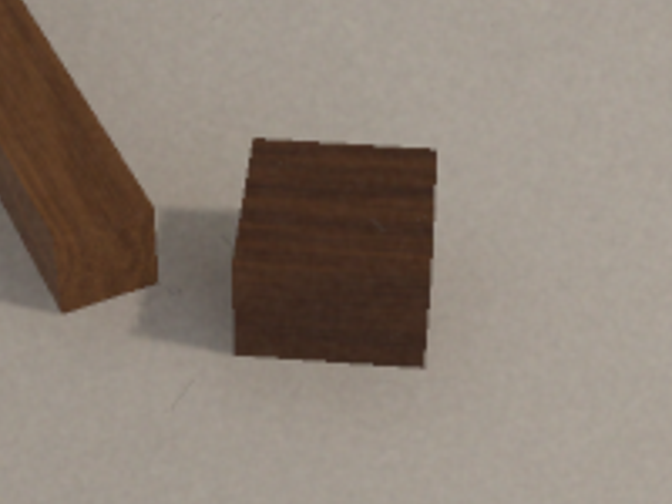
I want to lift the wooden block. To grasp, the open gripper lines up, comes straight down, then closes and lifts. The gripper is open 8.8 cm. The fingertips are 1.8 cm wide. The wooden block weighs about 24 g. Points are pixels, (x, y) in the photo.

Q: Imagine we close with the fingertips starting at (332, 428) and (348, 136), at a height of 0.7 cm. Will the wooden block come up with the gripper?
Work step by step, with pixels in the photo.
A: Way in: clear.
The fingers overlap it by 1.9 cm from their tips.
Width at the pads: 3.8 cm
Once gripped, the pads press on it head-on.
Weight: about 24 g
Center of mass: (336, 251), 0.1 cm horizontally from the middle of where it's gripped
The pads can hold that.
Answer: Yes.
